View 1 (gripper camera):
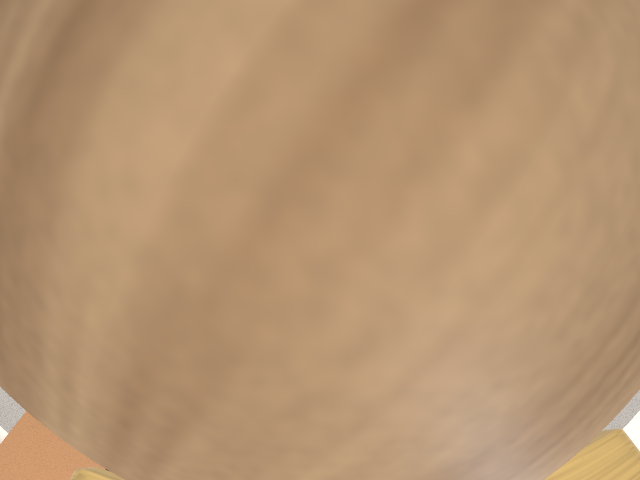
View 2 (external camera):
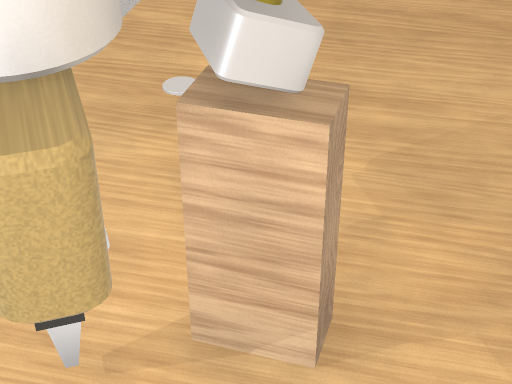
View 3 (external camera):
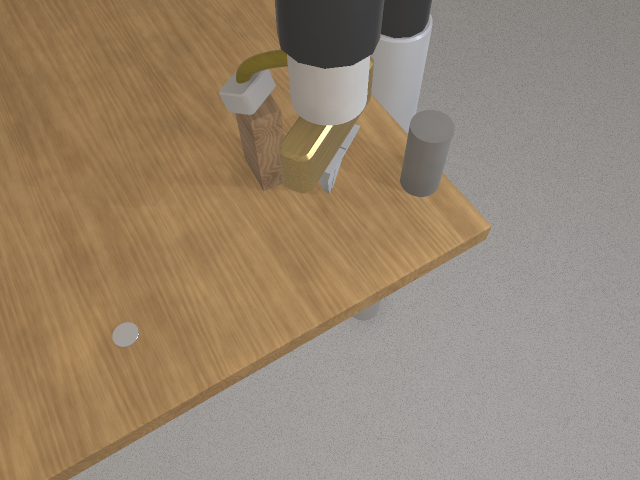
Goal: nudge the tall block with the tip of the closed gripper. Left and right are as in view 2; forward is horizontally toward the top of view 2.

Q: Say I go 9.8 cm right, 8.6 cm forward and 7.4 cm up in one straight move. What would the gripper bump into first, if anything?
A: The tall block
